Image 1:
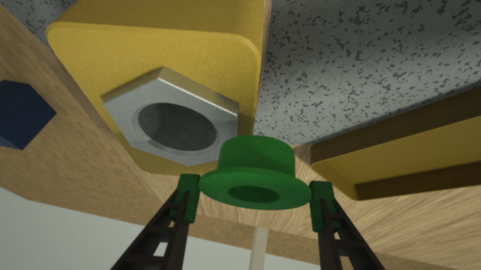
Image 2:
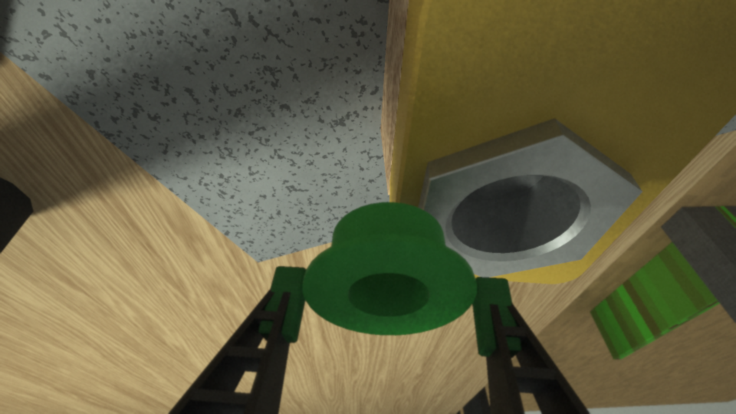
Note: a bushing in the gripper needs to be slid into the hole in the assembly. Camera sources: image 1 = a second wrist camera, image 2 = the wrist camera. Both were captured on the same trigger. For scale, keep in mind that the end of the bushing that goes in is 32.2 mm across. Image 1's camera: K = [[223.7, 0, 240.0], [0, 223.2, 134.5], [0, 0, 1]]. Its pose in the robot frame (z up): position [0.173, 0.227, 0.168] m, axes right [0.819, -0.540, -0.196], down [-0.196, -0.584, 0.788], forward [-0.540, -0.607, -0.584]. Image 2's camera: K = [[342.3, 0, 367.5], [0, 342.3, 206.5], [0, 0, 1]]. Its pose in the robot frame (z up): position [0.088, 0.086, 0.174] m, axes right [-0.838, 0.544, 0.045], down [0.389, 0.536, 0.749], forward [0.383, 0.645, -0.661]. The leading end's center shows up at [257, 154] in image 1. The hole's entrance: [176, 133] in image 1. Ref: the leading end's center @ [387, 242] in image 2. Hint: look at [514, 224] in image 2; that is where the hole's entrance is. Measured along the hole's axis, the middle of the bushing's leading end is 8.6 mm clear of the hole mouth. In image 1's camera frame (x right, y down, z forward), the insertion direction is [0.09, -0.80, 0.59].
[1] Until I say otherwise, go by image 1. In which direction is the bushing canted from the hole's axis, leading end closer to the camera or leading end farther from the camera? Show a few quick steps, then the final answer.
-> If it were straight, the bushing would be seen about 58° from end-on
It's seen about 63° from end-on
Its back end leans 63 - 58 = 5° farther from the camera, so its leading end points closer to the camera
Answer: Closer
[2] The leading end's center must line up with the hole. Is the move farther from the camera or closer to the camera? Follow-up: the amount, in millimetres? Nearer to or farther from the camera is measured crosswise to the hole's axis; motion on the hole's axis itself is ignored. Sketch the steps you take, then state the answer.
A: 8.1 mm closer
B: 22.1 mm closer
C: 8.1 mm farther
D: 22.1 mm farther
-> Image 1: leading end at [257, 154], hole at [176, 133]
Image 2: leading end at [387, 242], hole at [514, 224]
Let g be the gap along the axis, d the offset away from image 1's camera, and s the offset to the right in image 1
s ≈ 37.1 mm
In image 1 it looks -1.2 mm out along the axis: 0.84 g + 0.54 d - 0.11 s = -1.2
In image 2 it looks -3.0 mm out along the axis: 0.8 g - 0.47 d - 0.37 s = -3.0
Solving: g = 8.6 mm, d = -8.1 mm
Answer: C
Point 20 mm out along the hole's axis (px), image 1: [164, 171]
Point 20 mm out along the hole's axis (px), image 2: [531, 283]
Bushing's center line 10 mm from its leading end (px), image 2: [388, 270]
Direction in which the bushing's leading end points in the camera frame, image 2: [0.03, -0.70, 0.72]
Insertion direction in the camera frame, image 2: [0.06, -0.75, 0.66]
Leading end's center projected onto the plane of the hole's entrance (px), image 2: [388, 219]
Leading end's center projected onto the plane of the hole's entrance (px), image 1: [258, 138]
